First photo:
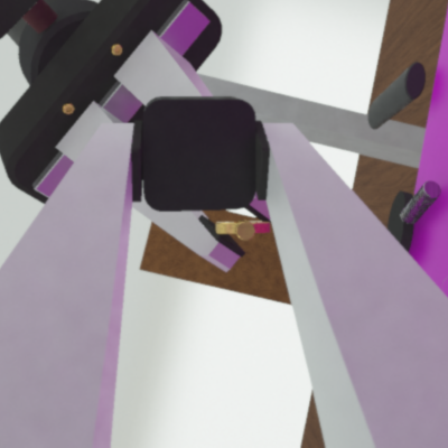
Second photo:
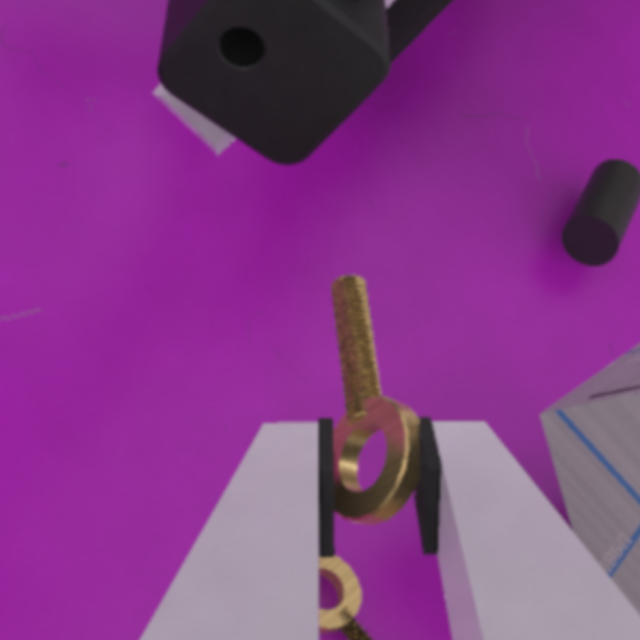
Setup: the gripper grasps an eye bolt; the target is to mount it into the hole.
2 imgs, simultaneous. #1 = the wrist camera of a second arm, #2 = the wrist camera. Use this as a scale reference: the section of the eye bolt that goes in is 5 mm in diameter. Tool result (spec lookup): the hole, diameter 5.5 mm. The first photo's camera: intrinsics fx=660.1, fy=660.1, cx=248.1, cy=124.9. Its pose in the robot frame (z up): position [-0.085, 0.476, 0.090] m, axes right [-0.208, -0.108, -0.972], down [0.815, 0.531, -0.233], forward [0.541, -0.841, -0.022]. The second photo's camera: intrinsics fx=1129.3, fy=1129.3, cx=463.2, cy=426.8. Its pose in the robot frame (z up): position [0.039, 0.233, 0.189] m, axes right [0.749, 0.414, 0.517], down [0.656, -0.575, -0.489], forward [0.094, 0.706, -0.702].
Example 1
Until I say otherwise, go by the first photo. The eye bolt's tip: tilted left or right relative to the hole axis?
left
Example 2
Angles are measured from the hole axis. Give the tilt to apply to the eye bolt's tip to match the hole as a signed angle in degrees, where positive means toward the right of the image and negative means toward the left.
+6°
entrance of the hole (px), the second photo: (241, 48)
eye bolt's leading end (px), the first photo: (245, 230)
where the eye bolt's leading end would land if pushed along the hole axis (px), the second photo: (346, 230)
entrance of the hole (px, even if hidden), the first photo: (194, 124)
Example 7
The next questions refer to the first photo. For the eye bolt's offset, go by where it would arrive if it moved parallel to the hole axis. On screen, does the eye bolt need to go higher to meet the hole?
Yes
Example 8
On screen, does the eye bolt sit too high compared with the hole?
No
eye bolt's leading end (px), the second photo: (348, 284)
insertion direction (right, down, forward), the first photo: [0.14, 0.08, -0.99]
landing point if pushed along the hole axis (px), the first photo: (252, 242)
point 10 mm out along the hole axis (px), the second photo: (238, 92)
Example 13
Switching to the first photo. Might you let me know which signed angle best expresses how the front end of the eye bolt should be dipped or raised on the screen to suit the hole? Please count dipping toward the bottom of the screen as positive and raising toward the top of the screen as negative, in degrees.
+12°
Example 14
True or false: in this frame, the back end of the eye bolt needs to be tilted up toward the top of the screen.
True
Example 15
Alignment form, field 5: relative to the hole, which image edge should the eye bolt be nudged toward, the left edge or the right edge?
Left edge
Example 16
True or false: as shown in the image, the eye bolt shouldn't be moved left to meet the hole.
False
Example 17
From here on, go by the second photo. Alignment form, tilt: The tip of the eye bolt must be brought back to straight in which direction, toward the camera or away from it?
The tip must be brought back 12° away from the camera.
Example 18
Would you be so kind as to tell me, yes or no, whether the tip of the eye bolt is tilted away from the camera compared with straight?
No
